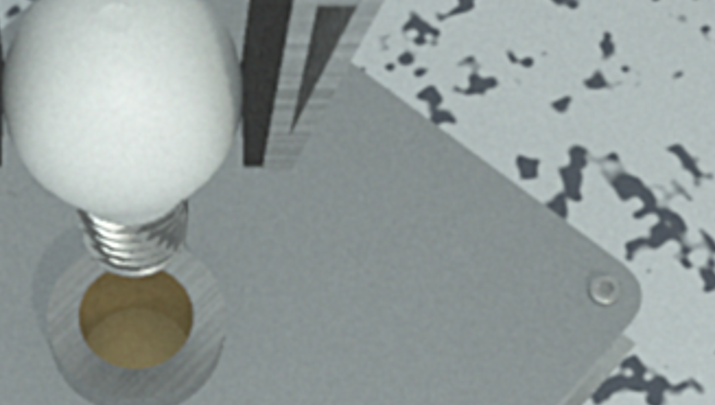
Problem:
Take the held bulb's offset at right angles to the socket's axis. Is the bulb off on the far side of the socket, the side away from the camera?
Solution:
Yes
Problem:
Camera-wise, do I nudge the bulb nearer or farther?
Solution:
nearer
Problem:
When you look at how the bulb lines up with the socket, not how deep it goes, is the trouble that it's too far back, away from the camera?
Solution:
Yes
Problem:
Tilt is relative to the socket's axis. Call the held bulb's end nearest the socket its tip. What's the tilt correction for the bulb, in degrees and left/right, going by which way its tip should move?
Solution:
2° left
